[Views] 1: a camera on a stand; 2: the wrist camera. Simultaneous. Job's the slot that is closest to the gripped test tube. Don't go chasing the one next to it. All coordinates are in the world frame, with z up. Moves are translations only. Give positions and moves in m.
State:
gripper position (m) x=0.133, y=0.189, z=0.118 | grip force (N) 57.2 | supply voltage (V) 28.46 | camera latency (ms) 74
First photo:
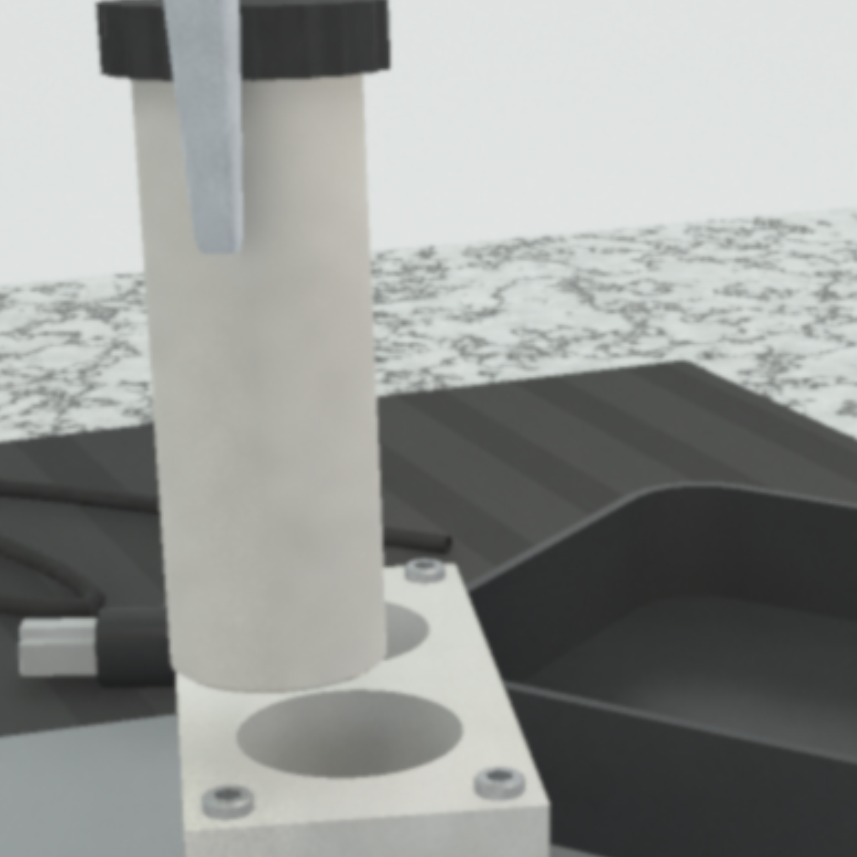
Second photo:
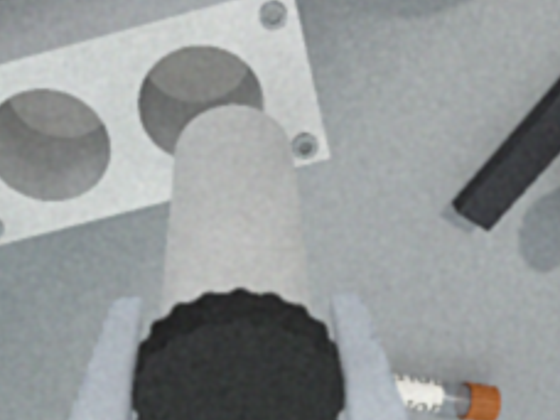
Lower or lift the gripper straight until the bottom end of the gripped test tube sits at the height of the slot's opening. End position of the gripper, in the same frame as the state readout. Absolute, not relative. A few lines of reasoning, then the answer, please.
Now at x=0.133, y=0.189, z=0.118
Move by x=0.000, y=0.000, z=-0.012
x: 0.133 + 0.000 = 0.133
y: 0.189 + 0.000 = 0.189
z: 0.118 - 0.012 = 0.106
Answer: x=0.133, y=0.189, z=0.106
